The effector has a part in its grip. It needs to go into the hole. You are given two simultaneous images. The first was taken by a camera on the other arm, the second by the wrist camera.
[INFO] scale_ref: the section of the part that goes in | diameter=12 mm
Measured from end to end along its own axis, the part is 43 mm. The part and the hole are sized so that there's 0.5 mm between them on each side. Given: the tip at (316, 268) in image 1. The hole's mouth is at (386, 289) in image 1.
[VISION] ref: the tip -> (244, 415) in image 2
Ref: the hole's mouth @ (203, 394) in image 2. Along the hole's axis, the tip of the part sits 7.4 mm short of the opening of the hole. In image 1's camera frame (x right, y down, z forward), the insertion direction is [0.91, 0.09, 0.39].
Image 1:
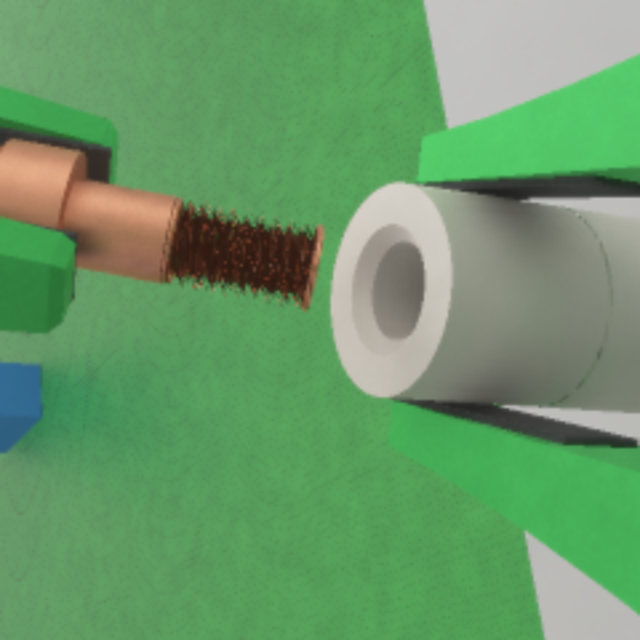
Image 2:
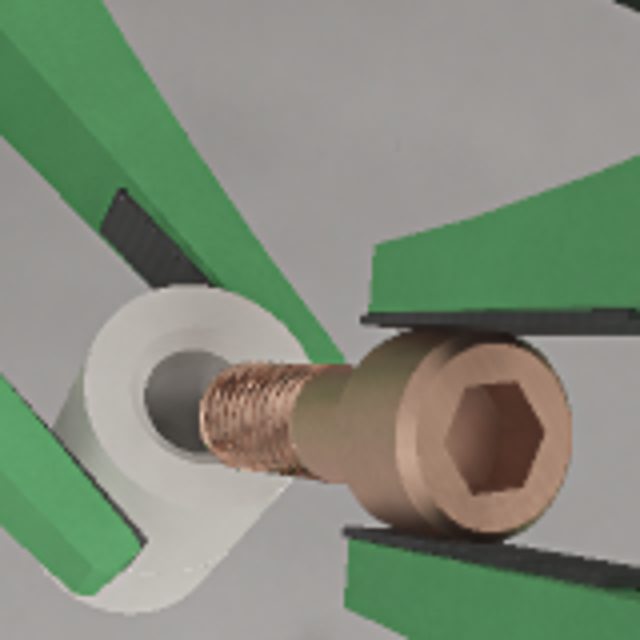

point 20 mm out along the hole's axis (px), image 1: (247, 274)
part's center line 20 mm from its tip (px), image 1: (165, 239)
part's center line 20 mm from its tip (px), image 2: (345, 424)
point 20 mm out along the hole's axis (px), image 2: (253, 320)
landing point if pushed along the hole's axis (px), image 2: (226, 440)
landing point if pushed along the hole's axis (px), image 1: (364, 274)
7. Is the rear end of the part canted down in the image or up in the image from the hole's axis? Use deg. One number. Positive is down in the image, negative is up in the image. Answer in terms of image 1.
-5
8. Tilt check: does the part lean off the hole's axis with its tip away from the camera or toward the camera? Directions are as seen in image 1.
toward
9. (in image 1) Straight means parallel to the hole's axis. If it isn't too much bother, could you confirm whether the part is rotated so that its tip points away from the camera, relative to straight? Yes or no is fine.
No
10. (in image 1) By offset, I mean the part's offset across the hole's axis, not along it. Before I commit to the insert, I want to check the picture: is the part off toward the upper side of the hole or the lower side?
It's off toward the upper side in the picture.
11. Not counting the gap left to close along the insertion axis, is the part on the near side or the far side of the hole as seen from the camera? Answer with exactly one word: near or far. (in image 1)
far
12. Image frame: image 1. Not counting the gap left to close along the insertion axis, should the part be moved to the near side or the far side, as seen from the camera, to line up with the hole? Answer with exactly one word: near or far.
near
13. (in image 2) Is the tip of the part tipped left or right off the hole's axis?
left
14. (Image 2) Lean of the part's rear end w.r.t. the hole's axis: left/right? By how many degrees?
14 degrees right
